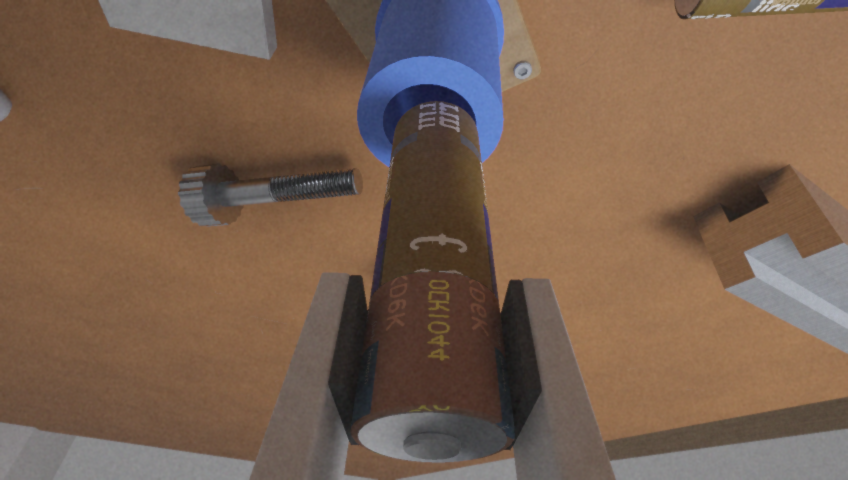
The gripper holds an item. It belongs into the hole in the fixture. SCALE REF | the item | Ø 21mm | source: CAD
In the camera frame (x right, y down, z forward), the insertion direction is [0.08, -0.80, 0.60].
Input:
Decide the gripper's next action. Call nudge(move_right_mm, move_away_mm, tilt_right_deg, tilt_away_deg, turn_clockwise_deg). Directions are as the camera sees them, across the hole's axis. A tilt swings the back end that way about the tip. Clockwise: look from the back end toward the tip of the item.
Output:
nudge(-2.0, -0.9, -2, 7, 0)

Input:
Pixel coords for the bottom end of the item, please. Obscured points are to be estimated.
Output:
(436, 140)

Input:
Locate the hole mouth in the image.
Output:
(429, 126)

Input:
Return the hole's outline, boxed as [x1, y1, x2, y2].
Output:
[382, 84, 476, 162]

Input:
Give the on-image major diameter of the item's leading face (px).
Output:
84

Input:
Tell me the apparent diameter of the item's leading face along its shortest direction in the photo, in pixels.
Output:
73

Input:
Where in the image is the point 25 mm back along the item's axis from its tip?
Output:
(435, 206)

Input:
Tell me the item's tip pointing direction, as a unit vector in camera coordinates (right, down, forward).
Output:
[0.03, -0.72, 0.69]

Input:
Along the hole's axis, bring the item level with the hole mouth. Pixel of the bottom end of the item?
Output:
(436, 130)
